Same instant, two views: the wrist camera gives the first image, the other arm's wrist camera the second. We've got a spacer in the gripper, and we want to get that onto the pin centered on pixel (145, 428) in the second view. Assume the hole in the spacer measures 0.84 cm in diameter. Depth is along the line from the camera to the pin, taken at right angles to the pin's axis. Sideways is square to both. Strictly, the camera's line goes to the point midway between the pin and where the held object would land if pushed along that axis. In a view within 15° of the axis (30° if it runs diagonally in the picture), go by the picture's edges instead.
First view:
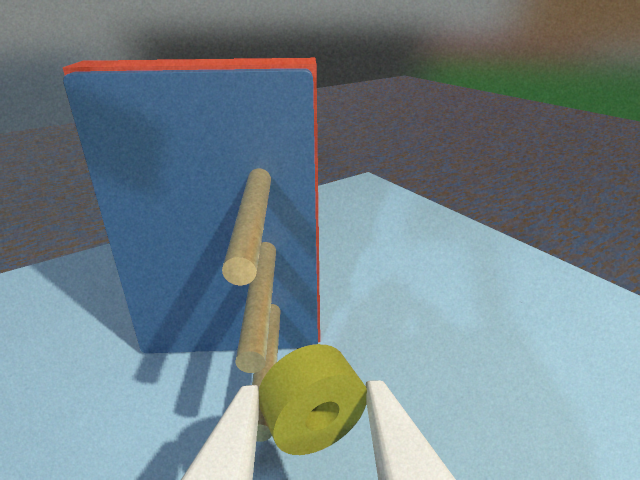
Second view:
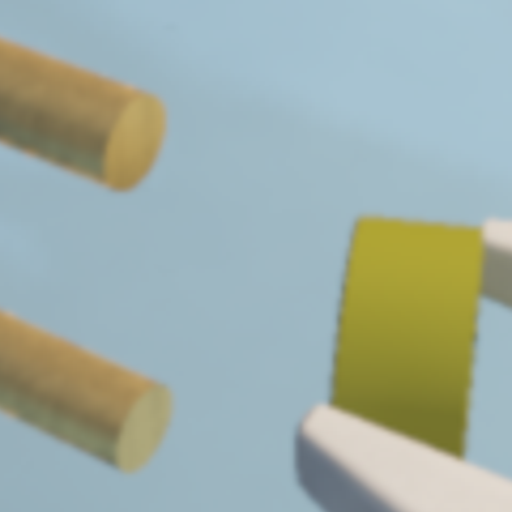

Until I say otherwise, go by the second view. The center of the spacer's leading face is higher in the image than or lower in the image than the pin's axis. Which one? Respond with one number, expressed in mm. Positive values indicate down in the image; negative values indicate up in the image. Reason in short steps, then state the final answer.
Leading end at [345, 349], pin at [145, 428]
Gap along the axis ≈ 11.0 mm
Pushed straight on, it lands at [239, 304]
Its miss has a component of 152.1 px up in the image
Scale that way ≈ 11.83 px/mm
Offset = 152.1 / 11.83 = 12.9 mm
So: -12.9
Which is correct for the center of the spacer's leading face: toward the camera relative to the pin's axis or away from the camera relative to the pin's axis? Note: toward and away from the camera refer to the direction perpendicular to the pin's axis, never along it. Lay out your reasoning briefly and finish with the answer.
The second view: leading end at [345, 349], pin at [145, 428]
The first view: leading end at [303, 382], pin at [250, 362]
Let g be the gap along the axis, d the offset away from the second view's camera, and s the offset downward in the second view
s ≈ -12.9 mm
In the second view it looks 12.7 mm out along the axis: 0.9 g + 0.44 d + 0.02 s = 12.7
In the first view it looks 13.2 mm across the axis (right is positive): 0.8 d - 0.59 s = 13.2
Solving: g = 11.0 mm, d = 7.0 mm
So: away
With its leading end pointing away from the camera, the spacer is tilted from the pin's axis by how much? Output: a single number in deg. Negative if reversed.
-16
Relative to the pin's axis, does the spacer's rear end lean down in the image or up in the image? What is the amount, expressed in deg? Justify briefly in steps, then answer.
Leading end at [345, 349]
10 mm back along its center line: [462, 362]
If it were straight, that would be at [448, 393]
The difference has a component of 35.3 px up in the image
At about 11.99 px/mm, that's 35.3 / 11.99 = 2.9 mm
Its rear end leans asin(2.9 / 10) = 17° that way, so its leading end points down in the image
So: up, 17°
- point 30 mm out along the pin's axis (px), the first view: [236, 468]
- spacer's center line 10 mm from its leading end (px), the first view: [321, 413]
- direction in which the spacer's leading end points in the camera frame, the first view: [-0.44, -0.44, 0.78]
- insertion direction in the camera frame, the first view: [-0.05, -0.50, 0.87]
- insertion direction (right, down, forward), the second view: [-0.85, -0.28, 0.45]
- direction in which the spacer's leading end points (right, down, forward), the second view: [-0.99, -0.09, 0.13]
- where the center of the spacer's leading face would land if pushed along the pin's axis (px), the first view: [303, 350]
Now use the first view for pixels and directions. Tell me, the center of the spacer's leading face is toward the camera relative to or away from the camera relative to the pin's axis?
toward
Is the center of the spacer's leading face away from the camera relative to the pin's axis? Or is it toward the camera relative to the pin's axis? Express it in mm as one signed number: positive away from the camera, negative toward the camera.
-5.2
